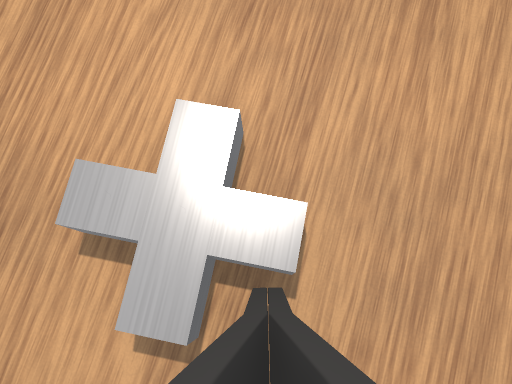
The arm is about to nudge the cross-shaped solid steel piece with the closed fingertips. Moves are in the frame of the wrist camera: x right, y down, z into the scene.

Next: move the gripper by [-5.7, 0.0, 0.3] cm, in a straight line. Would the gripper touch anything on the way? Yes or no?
Yes

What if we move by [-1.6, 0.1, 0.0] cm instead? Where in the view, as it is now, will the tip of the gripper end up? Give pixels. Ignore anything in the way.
[216, 328]
